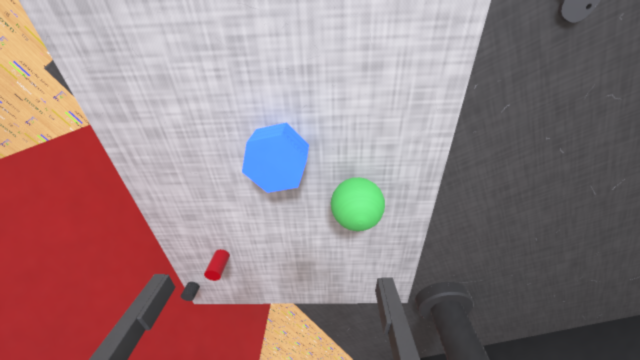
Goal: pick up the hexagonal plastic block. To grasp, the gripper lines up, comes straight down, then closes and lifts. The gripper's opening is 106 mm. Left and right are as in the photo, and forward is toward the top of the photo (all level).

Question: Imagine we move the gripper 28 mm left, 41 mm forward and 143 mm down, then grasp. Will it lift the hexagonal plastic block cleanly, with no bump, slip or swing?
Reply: No

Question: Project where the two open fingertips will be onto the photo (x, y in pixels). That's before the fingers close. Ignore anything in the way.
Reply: (212, 118) and (323, 119)

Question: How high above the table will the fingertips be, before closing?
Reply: 23 mm

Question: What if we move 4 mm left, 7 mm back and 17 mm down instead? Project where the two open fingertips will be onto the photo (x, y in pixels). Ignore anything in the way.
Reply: (186, 262) and (362, 264)

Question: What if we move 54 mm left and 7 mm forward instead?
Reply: (64, 270) and (270, 273)

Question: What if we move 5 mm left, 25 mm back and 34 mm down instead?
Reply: (205, 260) and (355, 262)

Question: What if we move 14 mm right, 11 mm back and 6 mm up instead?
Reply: (199, 304) and (402, 308)
